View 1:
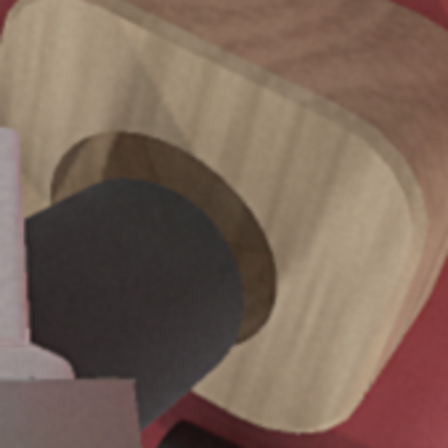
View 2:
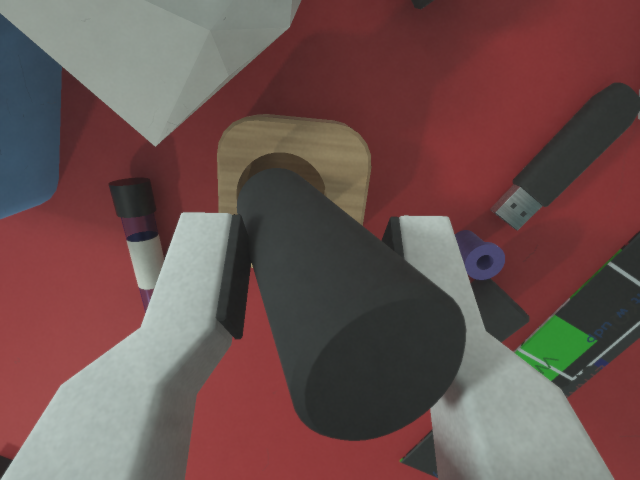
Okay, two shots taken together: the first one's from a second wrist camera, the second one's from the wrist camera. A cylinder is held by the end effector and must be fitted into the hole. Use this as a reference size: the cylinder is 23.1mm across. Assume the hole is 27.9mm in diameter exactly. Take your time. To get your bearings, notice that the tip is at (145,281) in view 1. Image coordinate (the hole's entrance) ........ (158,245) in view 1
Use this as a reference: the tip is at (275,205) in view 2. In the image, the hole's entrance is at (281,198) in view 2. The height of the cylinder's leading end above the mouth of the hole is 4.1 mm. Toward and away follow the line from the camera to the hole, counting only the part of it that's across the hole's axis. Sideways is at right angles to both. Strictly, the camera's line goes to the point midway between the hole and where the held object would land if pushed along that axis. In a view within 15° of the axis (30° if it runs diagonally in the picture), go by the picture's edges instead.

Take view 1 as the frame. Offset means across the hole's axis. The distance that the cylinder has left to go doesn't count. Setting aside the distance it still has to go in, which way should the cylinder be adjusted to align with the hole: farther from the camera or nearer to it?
Nearer
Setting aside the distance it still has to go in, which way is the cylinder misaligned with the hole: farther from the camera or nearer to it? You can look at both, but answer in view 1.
Farther
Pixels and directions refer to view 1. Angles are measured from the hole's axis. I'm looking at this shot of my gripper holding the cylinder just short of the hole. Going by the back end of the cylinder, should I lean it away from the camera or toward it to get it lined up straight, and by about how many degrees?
Away from the camera, 16.1°
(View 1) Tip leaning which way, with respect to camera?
Away from the camera.
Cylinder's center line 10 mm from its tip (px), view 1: (95,314)
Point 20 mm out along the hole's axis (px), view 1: (45,358)
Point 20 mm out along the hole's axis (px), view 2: (273,219)
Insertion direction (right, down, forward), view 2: [-0.01, -0.39, 0.92]
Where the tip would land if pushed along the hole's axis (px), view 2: (277,202)
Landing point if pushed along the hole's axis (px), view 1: (167,259)
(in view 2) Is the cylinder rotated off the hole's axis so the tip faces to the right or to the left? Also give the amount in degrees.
16.3° left
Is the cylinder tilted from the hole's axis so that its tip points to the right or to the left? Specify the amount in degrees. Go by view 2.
16.3° left
